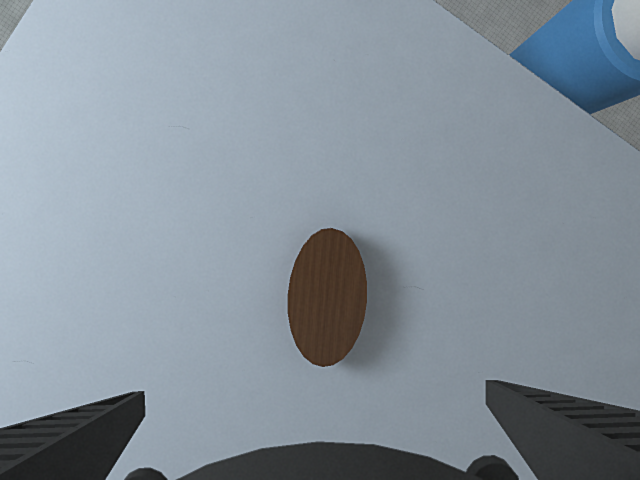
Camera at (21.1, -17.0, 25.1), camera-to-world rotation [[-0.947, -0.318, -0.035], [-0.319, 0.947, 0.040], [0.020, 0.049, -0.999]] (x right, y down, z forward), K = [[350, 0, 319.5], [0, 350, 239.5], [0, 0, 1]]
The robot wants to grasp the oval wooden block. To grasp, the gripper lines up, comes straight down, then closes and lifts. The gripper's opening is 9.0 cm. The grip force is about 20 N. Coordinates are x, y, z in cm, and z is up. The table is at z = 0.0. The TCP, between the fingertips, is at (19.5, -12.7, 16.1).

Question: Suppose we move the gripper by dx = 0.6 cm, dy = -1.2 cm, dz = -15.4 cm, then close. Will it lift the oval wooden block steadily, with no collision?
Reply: Yes.

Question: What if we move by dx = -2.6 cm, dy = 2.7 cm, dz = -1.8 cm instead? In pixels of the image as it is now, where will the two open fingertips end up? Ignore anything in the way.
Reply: (226, 477) and (505, 467)

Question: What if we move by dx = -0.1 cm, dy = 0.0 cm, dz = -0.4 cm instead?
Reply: (154, 396) and (480, 386)

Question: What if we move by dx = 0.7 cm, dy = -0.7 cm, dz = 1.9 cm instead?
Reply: (76, 411) and (509, 396)
